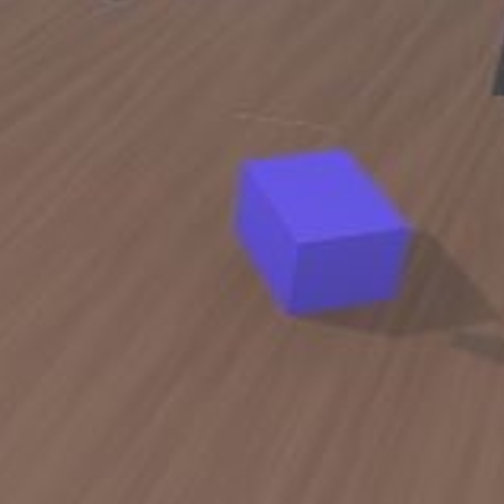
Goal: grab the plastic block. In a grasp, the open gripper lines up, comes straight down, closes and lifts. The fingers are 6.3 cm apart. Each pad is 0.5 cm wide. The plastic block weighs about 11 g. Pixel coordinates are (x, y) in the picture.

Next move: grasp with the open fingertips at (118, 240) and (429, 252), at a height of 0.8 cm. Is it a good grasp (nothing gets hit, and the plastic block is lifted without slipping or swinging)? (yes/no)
yes
